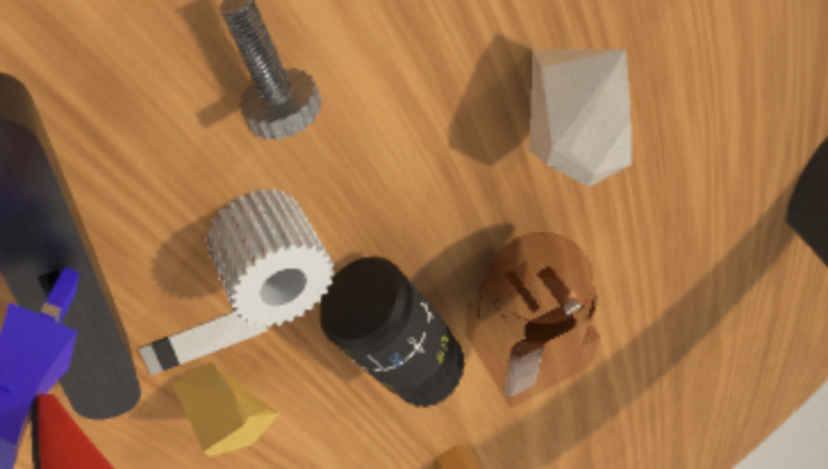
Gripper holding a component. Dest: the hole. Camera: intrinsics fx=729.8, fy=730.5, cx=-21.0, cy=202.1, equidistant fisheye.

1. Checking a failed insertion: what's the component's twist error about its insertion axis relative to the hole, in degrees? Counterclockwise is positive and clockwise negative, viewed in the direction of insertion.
-25°
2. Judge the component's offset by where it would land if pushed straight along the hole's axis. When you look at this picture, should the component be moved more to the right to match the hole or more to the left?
left
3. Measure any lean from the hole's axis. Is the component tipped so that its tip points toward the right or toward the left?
Its tip points toward the right.
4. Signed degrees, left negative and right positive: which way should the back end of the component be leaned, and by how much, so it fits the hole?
+32°
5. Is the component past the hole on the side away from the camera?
No
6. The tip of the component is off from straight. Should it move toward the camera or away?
away
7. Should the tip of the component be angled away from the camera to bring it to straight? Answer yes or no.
yes
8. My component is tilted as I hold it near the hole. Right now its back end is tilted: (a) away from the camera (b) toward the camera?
a
